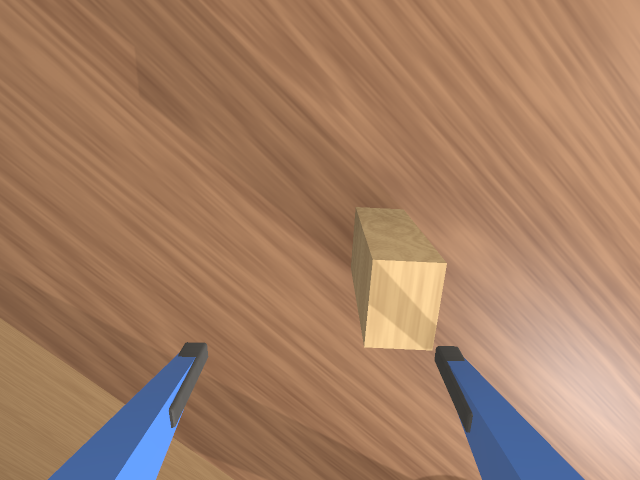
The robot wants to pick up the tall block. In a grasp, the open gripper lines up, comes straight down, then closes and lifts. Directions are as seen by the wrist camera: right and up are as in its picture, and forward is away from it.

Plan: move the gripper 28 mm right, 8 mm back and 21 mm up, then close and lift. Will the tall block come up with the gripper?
No
